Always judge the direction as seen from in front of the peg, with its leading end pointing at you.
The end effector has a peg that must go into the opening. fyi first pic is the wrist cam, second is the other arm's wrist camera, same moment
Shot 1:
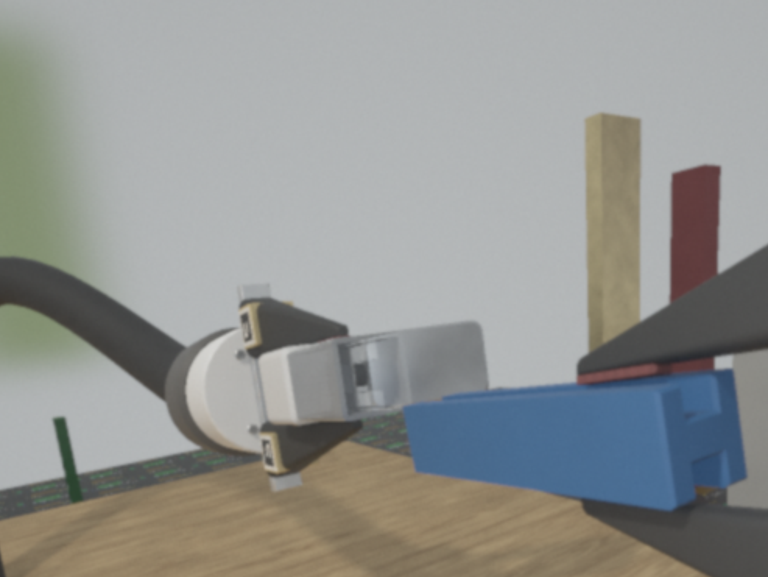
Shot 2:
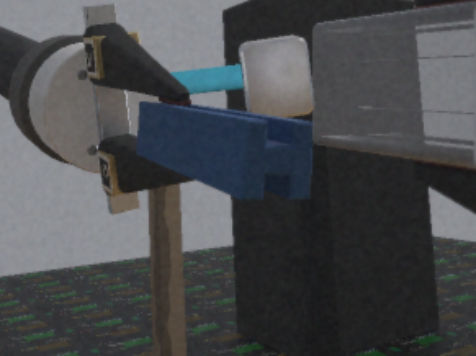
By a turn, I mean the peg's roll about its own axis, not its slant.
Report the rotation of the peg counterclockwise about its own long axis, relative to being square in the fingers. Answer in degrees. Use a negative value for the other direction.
-11.6
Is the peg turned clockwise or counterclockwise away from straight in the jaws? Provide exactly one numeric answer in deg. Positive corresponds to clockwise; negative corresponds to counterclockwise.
11.6
